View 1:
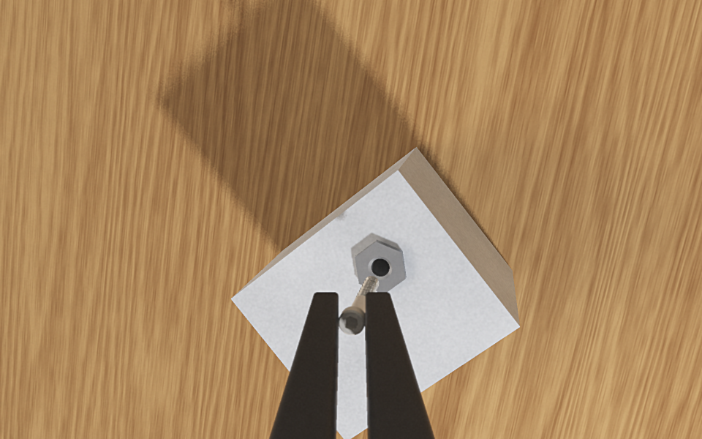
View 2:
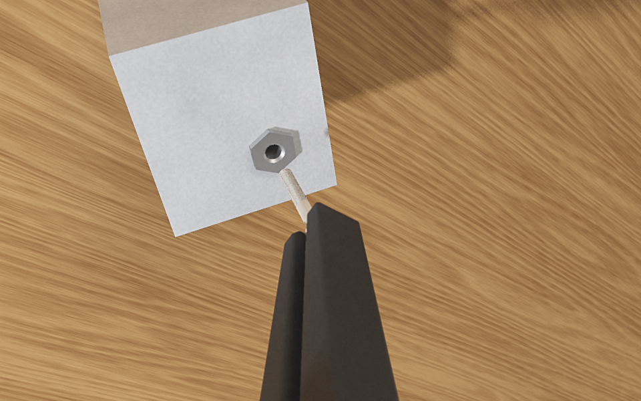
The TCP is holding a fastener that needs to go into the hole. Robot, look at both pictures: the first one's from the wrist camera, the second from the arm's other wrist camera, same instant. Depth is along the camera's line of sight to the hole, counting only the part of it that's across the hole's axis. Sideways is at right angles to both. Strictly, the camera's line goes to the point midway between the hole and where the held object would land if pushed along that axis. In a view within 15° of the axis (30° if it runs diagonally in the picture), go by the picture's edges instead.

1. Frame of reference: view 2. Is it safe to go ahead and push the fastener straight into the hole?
Yes. It's lined up and straight, so push it straight in.
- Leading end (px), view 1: x=371, y=282
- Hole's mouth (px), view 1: x=380, y=268
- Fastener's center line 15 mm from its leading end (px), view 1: x=360, y=305
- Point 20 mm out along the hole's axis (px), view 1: x=365, y=296
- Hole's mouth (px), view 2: x=274, y=153
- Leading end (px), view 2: x=285, y=173
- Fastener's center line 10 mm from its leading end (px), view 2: x=298, y=197
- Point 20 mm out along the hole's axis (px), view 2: x=298, y=199
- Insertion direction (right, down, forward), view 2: [-0.32, -0.55, 0.77]
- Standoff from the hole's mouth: 9.9 mm
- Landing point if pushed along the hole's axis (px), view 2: x=273, y=151
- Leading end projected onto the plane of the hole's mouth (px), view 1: x=378, y=269
